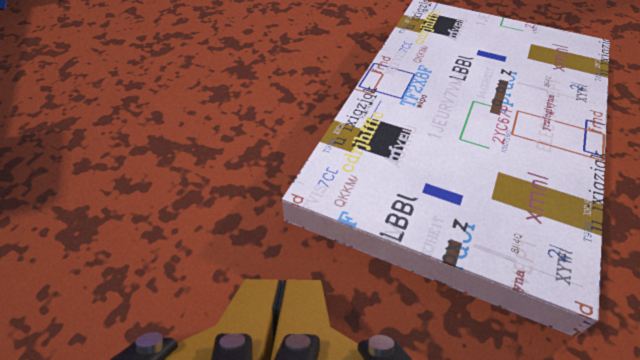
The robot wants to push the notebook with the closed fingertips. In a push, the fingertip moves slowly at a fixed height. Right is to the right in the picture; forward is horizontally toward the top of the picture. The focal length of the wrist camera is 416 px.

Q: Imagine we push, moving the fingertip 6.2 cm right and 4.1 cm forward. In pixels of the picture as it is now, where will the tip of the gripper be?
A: (480, 181)

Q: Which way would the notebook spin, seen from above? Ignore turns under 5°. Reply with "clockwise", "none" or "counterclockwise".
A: counterclockwise
